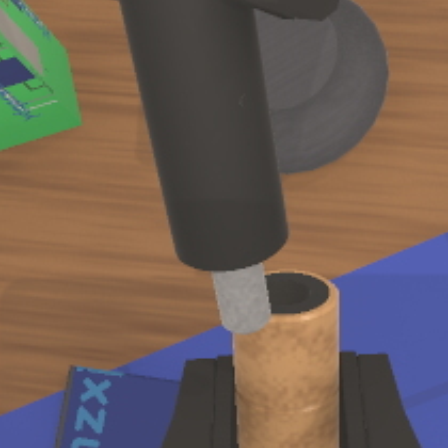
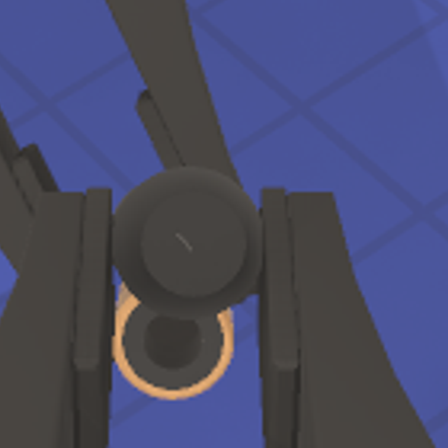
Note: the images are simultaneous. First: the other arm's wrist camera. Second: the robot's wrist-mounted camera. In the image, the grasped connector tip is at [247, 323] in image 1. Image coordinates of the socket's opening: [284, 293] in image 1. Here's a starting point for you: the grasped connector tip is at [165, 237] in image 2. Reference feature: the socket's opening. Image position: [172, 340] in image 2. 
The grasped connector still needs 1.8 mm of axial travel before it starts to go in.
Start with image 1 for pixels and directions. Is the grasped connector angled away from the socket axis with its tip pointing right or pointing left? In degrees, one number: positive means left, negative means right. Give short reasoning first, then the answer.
Tip at [247, 323]
30 mm back along its center line: [199, 69]
If it were straight, that would be at [234, 53]
The difference has a component of 35.2 px left
At about 10.42 px/mm, that's 35.2 / 10.42 = 3.4 mm
Its back end leans asin(3.4 / 30) = 7° that way, so its tip points right
Answer: -7
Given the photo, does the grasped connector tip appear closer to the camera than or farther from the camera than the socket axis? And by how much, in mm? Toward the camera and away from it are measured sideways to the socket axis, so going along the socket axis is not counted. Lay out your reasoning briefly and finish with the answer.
Image 1: tip at [247, 323], socket at [284, 293]
Image 2: tip at [165, 237], socket at [172, 340]
Let g be the gap along the axis, d the offset away from image 1's camera, and s the offset to the right in image 1
s ≈ -4.3 mm
In image 1 it looks -3.3 mm out along the axis: 0.88 g + 0.47 d + 0.01 s = -3.3
In image 2 it looks -10.5 mm out along the axis: 0.21 g + 0.86 d + 0.46 s = -10.5
Solving: g = 1.8 mm, d = -10.4 mm
Answer: Closer, 10.4 mm
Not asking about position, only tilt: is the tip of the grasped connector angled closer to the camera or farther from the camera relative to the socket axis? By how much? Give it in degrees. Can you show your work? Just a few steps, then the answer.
If it were straight, the grasped connector would be seen about 61° from end-on
It's seen about 55° from end-on
Its back end leans 61 - 55 = 6° closer to the camera, so its tip points farther from the camera
Answer: Farther, 6°
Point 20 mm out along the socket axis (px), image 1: [280, 130]
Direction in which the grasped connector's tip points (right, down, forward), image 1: [0.14, 0.77, 0.63]
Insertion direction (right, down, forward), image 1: [0.03, 0.84, 0.54]
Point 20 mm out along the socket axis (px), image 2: [171, 386]
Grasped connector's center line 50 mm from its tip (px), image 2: [192, 244]
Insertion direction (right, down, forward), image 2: [0.02, -0.16, 0.99]
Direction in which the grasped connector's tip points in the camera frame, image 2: [-0.03, -0.01, 1.00]
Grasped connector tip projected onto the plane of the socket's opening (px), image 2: [166, 234]
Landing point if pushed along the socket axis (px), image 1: [248, 338]
